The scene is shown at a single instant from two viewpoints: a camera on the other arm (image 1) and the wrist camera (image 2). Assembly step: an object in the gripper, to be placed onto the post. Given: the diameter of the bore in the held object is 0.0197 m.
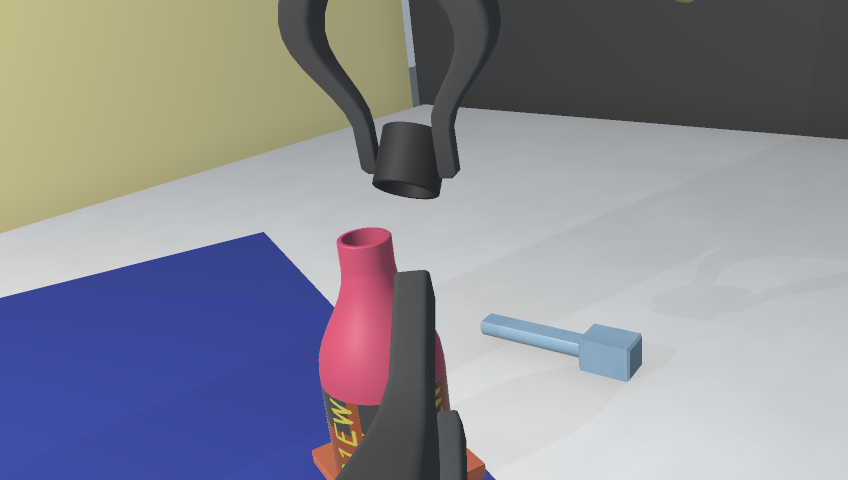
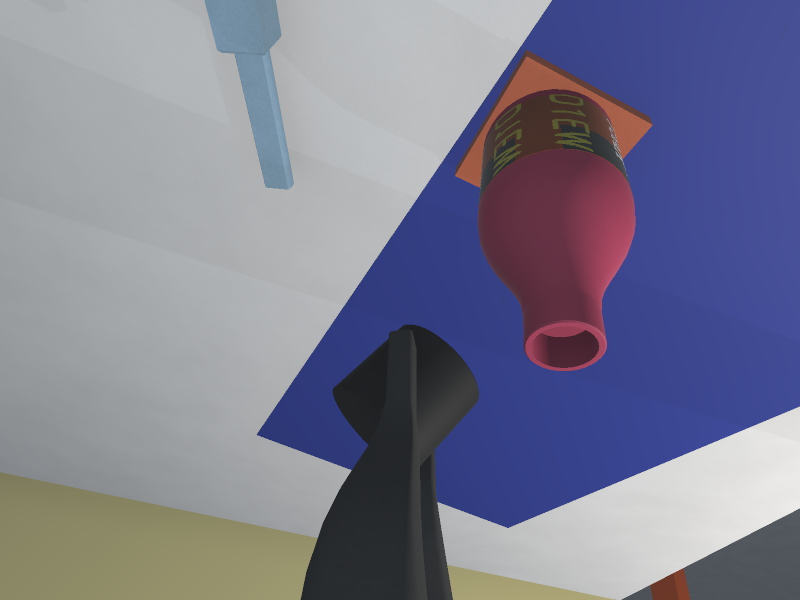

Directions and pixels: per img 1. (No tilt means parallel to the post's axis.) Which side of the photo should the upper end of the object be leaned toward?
The left.
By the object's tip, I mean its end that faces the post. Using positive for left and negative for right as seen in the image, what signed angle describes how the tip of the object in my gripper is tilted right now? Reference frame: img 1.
18°
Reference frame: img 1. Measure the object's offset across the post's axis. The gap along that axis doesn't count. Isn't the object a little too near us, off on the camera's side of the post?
No
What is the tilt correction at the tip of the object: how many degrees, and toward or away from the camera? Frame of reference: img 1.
30° away from the camera
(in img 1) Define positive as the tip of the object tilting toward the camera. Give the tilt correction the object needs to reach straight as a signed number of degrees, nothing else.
-30
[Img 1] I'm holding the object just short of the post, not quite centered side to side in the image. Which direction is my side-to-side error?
Rightward.
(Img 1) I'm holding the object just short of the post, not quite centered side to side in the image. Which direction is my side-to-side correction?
Leftward.
